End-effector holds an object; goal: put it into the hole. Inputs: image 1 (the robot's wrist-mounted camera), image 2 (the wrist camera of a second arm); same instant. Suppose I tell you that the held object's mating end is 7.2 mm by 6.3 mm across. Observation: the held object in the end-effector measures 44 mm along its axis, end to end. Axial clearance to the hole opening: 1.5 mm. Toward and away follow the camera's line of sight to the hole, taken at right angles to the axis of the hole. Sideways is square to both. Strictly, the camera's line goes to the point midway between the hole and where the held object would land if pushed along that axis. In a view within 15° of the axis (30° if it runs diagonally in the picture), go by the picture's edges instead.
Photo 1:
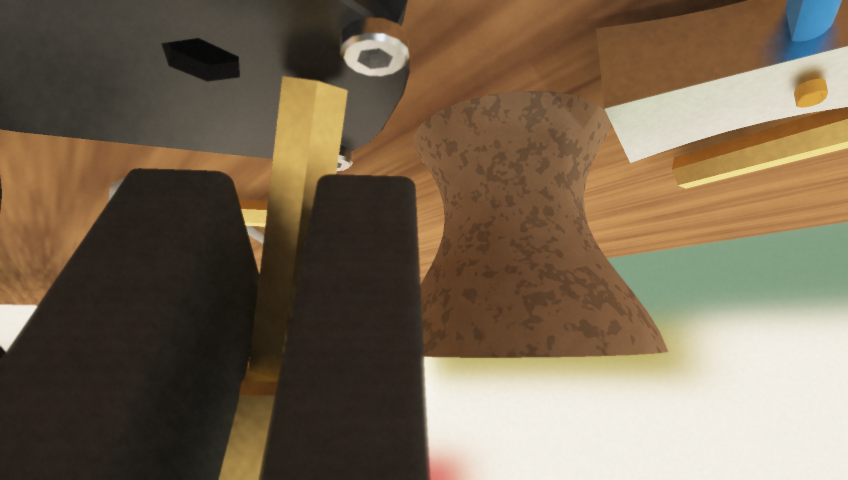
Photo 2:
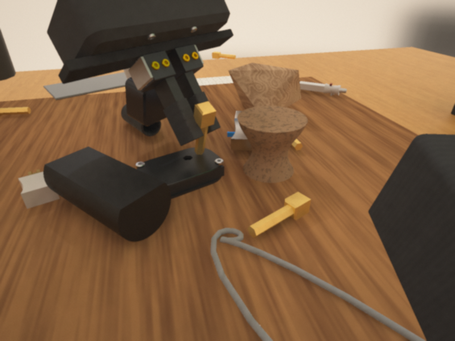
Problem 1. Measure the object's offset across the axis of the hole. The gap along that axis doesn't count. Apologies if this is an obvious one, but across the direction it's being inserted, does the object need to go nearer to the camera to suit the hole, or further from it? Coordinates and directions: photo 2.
nearer
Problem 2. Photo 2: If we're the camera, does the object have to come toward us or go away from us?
toward us
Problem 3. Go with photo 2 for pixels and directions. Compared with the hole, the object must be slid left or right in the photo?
Left
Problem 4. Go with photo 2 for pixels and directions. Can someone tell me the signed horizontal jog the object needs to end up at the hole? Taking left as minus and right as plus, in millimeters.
-9 mm
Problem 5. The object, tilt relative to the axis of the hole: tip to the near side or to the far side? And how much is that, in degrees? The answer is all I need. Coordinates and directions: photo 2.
22° to the far side
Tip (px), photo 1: x=314, y=85
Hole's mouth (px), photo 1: x=203, y=61
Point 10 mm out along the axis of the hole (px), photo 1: x=194, y=157
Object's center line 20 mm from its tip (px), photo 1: x=290, y=275
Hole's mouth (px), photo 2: x=187, y=157
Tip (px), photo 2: x=199, y=151
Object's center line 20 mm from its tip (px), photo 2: x=201, y=132
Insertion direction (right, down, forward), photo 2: [0.00, 0.85, 0.53]
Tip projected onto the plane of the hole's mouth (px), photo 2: x=199, y=153
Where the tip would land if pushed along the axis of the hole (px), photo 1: x=314, y=71
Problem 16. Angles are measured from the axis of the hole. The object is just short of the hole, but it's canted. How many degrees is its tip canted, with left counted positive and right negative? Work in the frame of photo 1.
-3°
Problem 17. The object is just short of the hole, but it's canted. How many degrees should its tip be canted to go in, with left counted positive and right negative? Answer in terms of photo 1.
+3°
